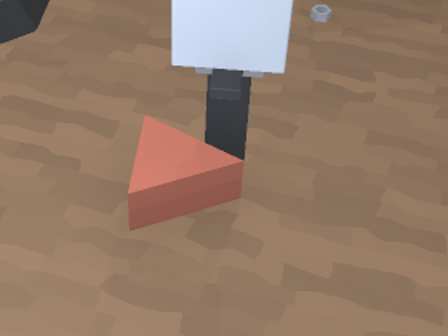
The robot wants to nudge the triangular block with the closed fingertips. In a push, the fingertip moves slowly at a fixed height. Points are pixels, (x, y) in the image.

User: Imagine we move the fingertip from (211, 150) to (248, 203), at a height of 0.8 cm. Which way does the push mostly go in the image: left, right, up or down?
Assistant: down

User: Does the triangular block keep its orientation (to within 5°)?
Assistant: No.
